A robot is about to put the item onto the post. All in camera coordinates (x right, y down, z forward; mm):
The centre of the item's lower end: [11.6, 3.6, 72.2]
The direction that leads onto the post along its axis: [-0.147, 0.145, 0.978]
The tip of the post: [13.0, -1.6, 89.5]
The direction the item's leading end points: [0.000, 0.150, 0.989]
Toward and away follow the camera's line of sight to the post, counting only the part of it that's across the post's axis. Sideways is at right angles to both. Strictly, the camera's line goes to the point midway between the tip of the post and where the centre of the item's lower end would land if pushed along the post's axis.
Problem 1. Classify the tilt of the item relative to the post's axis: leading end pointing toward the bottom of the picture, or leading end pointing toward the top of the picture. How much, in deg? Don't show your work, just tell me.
4° down
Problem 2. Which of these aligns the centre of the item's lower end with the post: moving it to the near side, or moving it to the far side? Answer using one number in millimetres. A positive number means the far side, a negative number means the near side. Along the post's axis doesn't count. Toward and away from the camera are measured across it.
+6.6
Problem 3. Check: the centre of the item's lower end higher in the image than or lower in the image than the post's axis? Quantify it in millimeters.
5.5 mm lower
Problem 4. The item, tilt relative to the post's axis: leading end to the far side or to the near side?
Far side
